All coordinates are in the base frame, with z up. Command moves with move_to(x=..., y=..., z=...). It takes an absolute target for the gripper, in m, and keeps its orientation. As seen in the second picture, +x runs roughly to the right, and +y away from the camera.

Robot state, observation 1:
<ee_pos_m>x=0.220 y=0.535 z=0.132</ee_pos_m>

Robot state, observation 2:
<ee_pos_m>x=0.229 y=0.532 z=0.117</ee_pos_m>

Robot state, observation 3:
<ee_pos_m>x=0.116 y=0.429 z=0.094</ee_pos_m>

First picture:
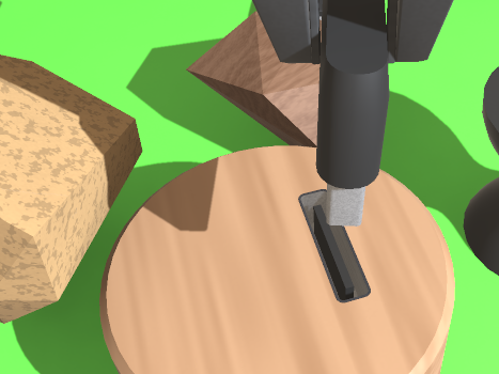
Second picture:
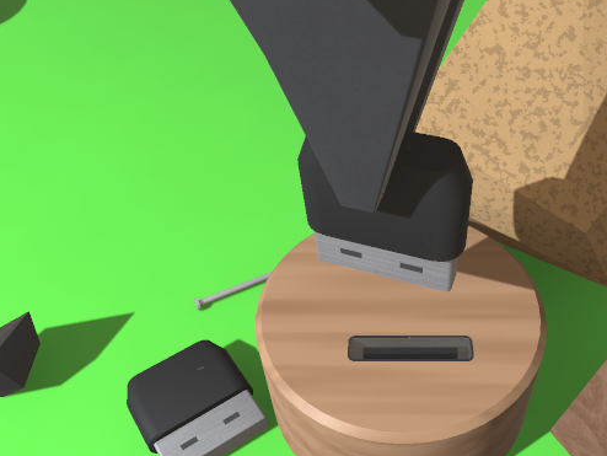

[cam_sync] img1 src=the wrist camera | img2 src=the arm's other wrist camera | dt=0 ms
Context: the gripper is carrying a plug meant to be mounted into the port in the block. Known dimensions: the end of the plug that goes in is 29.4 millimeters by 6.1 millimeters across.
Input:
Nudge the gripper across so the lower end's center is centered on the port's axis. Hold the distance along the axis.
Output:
move_to(x=0.122, y=0.430, z=0.094)
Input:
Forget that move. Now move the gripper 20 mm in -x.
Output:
move_to(x=0.096, y=0.429, z=0.094)
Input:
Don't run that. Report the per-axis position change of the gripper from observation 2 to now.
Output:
x=-0.113 y=-0.103 z=-0.023
